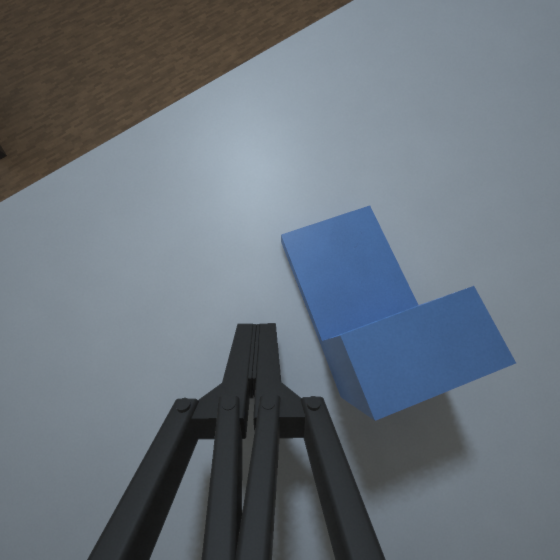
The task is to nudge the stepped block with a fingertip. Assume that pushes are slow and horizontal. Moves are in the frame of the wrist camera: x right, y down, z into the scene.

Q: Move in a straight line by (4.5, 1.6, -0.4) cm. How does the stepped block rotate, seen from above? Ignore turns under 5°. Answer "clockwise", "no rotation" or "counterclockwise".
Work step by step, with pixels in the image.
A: The push goes from (257, 333) to (353, 369).
In the image, it goes mostly right.
The center of mass is at (380, 324). Projected to the push's height, it's at (370, 327).
The push's line passes below the center of mass.
Pushing right, below the center of mass, turns it counterclockwise.
Answer: counterclockwise
